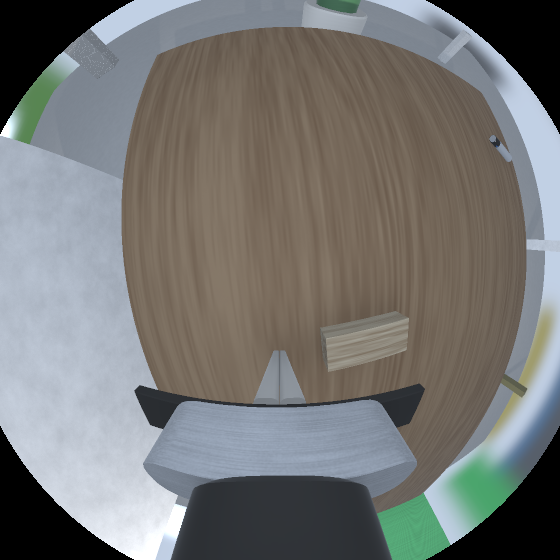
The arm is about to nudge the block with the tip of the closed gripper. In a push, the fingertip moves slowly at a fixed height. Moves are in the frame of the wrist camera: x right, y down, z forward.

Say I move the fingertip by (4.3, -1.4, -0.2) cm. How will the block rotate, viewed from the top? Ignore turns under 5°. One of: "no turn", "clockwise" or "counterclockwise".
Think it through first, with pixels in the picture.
The push goes from (279, 355) to (341, 334).
In the picture, it goes mostly right.
The center of mass is at (365, 340).
The push's line passes above the center of mass.
Pushing right, above the center of mass, turns it clockwise.
Answer: clockwise
